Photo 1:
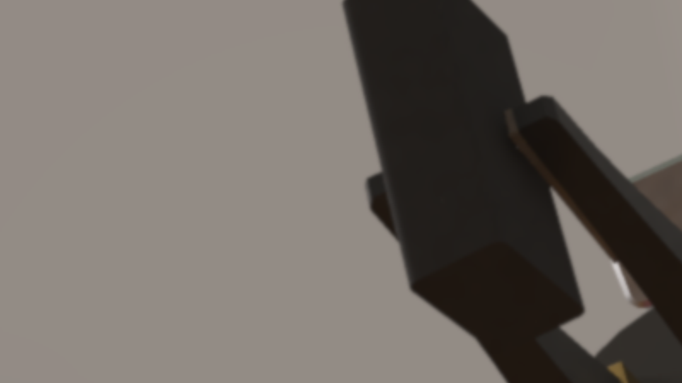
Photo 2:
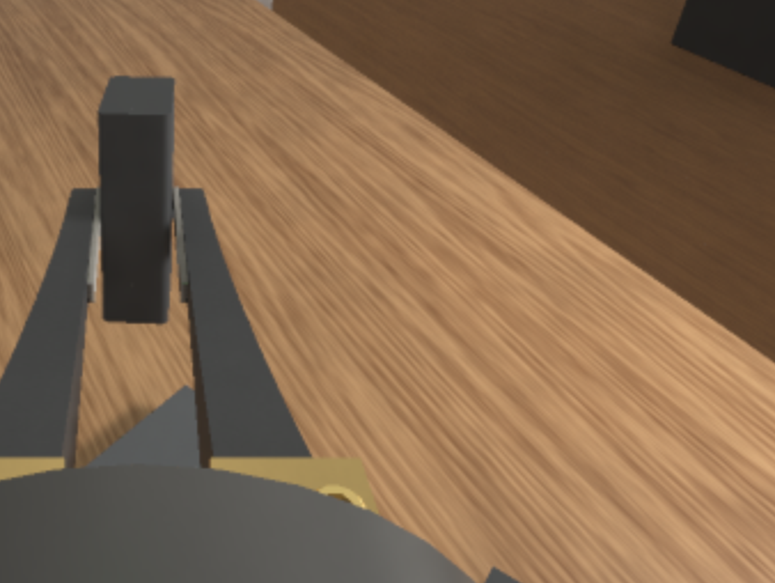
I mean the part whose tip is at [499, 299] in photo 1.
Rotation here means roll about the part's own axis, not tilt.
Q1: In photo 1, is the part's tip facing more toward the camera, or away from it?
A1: toward

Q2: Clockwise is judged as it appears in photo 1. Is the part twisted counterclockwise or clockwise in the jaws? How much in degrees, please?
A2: counterclockwise, 4°
